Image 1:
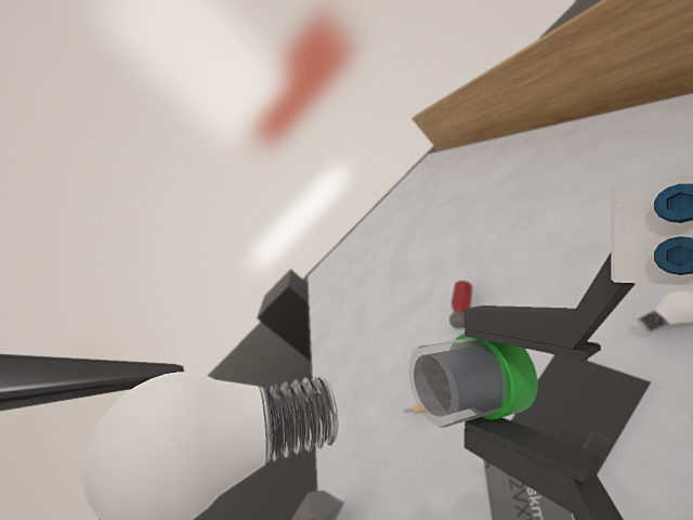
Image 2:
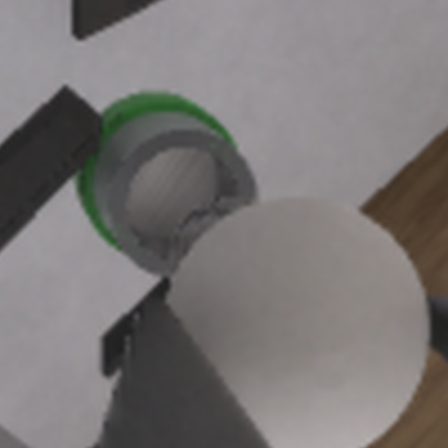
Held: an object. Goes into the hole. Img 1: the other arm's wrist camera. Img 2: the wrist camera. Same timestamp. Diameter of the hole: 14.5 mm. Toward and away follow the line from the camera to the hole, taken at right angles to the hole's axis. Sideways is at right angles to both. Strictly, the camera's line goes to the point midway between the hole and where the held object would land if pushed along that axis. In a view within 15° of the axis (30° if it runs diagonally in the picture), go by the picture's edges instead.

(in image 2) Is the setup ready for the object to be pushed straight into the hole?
Yes. It's lined up and straight, so slide it straight in.
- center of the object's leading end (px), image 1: [327, 408]
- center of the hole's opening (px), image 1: [430, 384]
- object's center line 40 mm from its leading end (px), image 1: [98, 461]
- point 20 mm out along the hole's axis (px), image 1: [358, 401]
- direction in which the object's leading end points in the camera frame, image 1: [0.92, -0.03, 0.39]
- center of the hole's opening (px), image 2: [183, 205]
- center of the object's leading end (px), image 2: [229, 256]
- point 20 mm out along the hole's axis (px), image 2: [215, 241]
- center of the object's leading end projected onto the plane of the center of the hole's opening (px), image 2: [183, 205]
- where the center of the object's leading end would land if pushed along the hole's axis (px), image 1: [430, 384]

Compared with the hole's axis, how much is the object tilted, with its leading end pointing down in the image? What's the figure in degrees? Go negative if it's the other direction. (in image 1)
-0.1
